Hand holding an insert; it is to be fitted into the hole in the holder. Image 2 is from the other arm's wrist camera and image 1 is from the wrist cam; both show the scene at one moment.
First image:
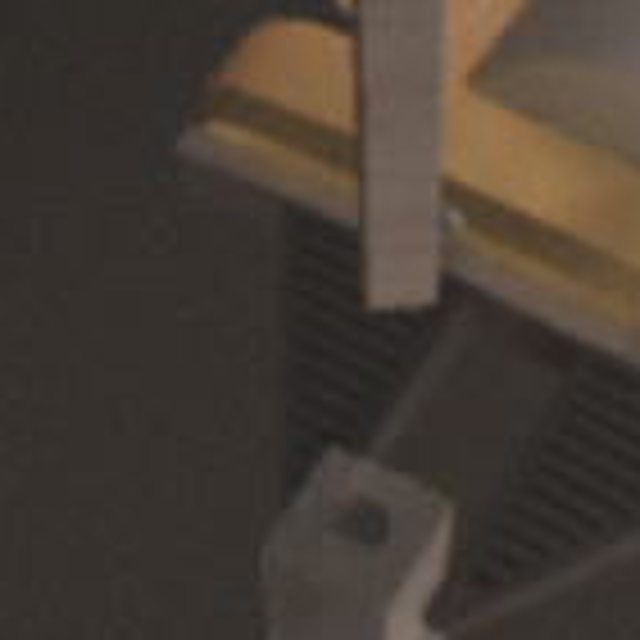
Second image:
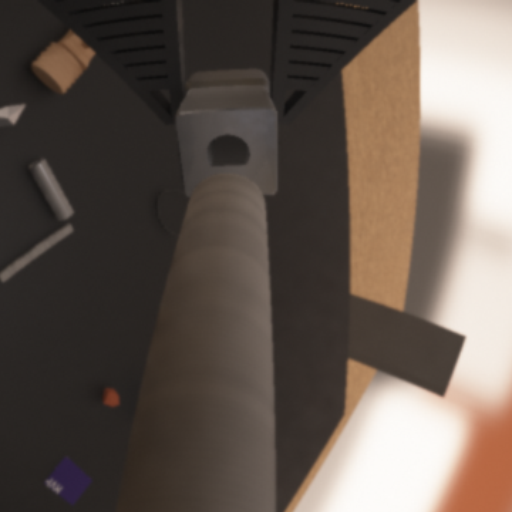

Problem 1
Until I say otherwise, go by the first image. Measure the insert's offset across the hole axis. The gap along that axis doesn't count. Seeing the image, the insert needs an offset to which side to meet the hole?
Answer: The left
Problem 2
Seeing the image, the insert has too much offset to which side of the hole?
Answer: The right
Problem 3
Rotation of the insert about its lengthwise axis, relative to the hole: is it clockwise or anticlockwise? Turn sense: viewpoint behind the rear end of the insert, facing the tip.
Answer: anticlockwise
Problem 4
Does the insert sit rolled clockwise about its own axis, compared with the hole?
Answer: no
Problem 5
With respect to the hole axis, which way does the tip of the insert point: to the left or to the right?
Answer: right
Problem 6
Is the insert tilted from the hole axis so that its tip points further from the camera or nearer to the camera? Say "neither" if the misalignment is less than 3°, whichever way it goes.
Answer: neither
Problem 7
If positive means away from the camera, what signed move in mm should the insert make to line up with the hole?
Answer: -5.9 mm
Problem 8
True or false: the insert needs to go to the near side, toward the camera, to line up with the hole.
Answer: True
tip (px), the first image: [398, 290]
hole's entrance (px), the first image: [358, 525]
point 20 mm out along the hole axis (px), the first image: [359, 436]
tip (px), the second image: [227, 207]
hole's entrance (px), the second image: [228, 154]
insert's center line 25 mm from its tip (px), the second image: [205, 414]
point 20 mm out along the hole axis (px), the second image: [227, 197]
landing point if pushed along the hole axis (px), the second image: [229, 119]
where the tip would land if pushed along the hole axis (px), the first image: [389, 484]
